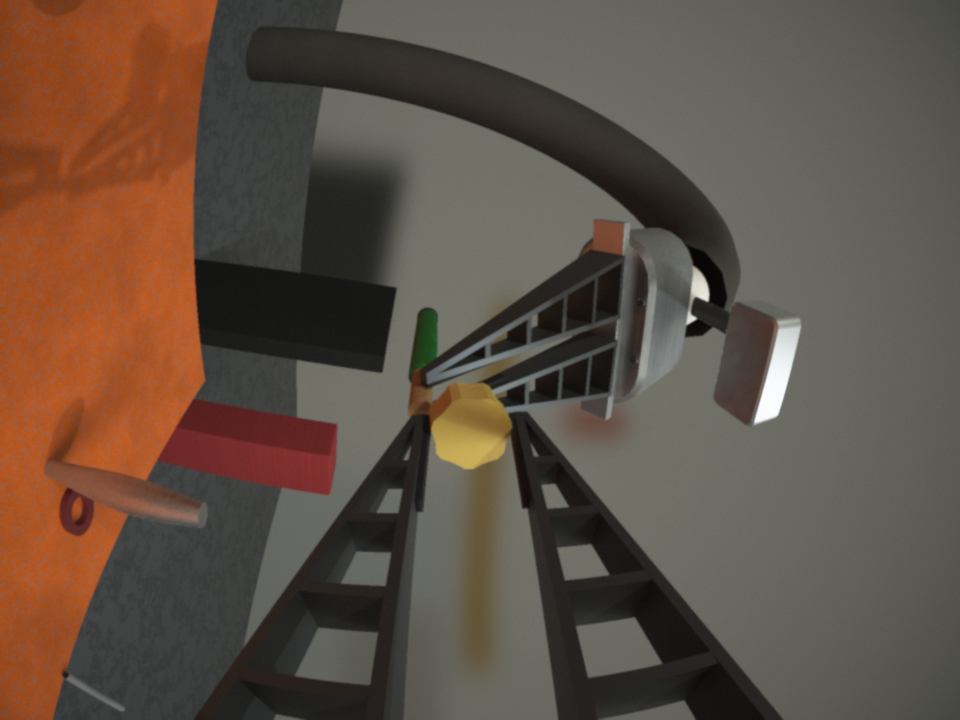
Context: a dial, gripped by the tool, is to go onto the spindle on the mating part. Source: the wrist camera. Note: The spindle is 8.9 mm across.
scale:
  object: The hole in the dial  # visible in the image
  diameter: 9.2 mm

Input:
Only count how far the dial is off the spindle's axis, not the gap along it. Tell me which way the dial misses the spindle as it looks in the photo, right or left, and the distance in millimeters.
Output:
Right, 16.7 millimeters

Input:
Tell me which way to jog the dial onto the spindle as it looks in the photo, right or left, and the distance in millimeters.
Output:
Left, 16.7 millimeters

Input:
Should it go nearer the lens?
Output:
No

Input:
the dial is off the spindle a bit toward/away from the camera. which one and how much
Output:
toward, 1.9 mm

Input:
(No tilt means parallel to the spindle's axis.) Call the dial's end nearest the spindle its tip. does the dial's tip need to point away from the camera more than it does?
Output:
no

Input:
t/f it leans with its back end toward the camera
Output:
true

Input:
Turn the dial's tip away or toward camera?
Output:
toward

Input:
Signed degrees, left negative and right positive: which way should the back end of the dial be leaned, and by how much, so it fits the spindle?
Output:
-4°

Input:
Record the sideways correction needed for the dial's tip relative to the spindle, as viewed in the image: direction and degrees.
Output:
Right, 4°
